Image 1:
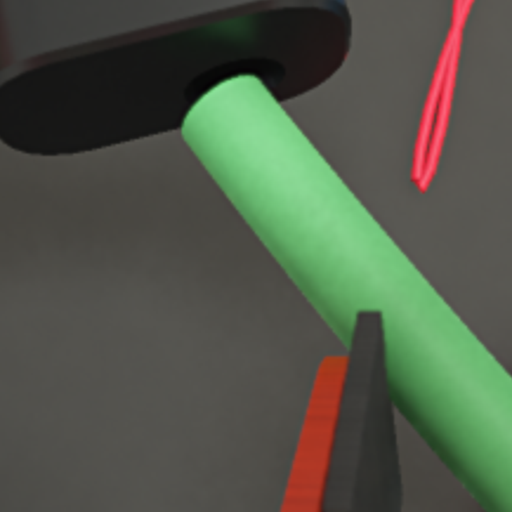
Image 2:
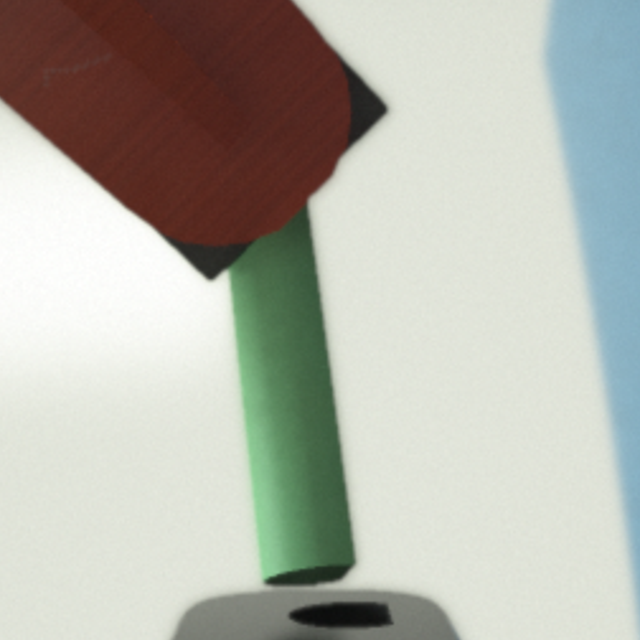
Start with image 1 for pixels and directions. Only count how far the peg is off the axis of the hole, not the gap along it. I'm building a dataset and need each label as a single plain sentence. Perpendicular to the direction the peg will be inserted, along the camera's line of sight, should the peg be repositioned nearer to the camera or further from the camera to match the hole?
It should be repositioned further from the camera.
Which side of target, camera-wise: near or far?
Near.
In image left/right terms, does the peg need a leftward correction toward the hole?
No
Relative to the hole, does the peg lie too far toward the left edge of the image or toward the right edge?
It lies too far toward the left edge.
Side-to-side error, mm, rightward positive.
-1.9 mm
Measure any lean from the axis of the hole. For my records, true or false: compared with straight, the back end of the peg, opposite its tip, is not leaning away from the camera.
True
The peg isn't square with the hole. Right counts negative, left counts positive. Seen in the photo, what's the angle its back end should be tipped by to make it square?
21°
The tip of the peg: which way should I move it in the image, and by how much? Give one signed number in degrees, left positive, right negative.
-21°
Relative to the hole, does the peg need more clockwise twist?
Yes.
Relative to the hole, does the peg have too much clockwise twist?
No.
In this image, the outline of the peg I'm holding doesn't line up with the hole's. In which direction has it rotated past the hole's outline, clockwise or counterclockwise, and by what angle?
Counterclockwise, 10°.
